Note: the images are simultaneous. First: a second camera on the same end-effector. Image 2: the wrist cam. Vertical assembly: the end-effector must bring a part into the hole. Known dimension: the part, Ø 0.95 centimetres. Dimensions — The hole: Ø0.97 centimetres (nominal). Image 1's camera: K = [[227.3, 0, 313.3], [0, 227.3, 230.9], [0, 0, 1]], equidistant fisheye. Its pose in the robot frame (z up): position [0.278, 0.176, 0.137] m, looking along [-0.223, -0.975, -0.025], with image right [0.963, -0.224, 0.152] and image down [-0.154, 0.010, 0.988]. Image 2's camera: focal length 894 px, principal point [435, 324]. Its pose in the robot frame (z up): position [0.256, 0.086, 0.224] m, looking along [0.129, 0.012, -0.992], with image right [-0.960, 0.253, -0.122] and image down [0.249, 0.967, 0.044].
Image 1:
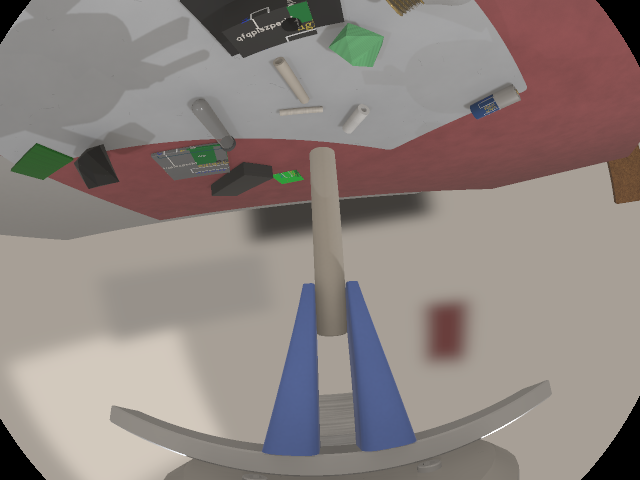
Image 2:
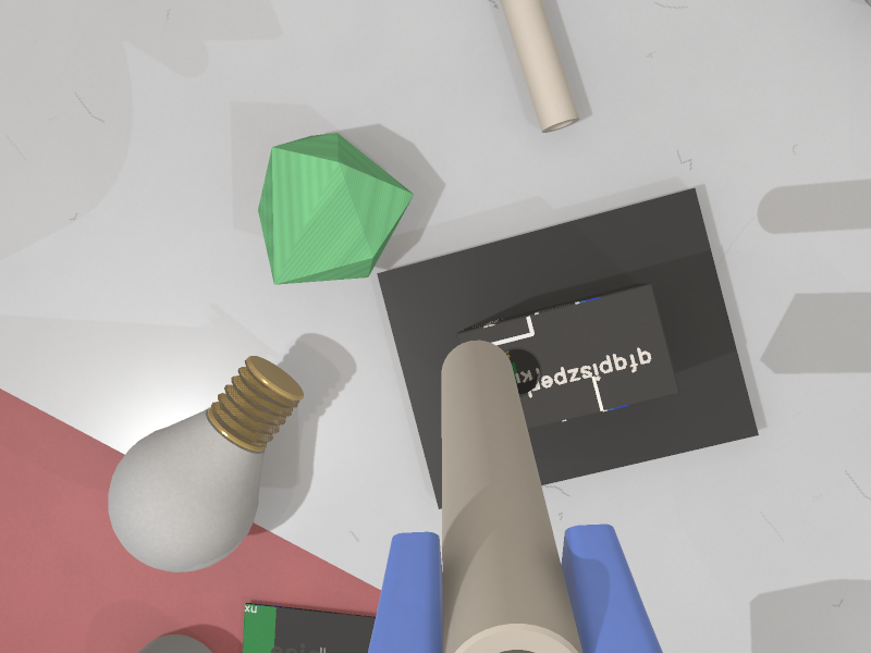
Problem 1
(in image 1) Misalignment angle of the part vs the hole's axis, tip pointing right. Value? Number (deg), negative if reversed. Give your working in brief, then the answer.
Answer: Tip at [322, 154]
50 mm back along its center line: [330, 292]
If it were straight, that would be at [343, 287]
The difference has a component of 13.0 px left
At about 2.95 px/mm, that's 13.0 / 2.95 = 4.4 mm
Its rear end leans asin(4.4 / 50) = 5° that way, so its tip points right
So: 5
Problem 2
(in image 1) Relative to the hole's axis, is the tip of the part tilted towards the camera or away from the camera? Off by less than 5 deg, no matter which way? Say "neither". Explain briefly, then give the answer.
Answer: If it were straight, the part would be seen about 70° from end-on
It's seen about 56° from end-on
Its rear end leans 70 - 56 = 14° towards the camera, so its tip points away from the camera
So: away
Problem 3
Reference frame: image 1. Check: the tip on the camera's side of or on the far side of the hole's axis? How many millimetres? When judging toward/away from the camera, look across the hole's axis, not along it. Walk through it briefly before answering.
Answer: Tip at [322, 154], hole at [291, 25]
Gap along the axis ≈ 71.3 mm
Pushed straight in, it lands at [298, 33]
Its miss has a component of 9.6 px away from the camera
Scale that way ≈ 1.41 px/mm
Offset = 9.6 / 1.41 = 6.8 mm
So: 6.8 mm to the far side
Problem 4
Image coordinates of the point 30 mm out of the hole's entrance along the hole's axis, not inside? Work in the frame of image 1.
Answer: [299, 63]
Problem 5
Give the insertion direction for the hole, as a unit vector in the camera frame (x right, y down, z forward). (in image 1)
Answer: [-0.15, -0.99, 0.03]
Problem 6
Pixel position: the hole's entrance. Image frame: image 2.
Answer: [517, 372]
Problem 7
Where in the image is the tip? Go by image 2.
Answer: [477, 374]
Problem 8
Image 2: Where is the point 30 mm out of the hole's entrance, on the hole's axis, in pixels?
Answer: [512, 388]
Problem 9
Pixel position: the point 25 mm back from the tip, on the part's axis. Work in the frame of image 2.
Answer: [486, 450]
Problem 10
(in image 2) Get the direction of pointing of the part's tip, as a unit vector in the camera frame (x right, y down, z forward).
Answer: [0.00, -0.27, 0.96]
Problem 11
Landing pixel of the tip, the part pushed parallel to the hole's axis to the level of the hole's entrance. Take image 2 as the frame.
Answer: [502, 341]
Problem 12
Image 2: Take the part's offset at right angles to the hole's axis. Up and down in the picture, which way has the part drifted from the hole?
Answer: Up
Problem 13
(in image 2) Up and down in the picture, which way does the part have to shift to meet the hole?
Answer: Down
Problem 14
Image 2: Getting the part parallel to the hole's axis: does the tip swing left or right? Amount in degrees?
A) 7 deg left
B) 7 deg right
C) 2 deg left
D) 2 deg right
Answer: B
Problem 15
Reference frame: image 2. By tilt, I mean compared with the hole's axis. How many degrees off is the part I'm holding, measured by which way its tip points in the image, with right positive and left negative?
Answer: -7°
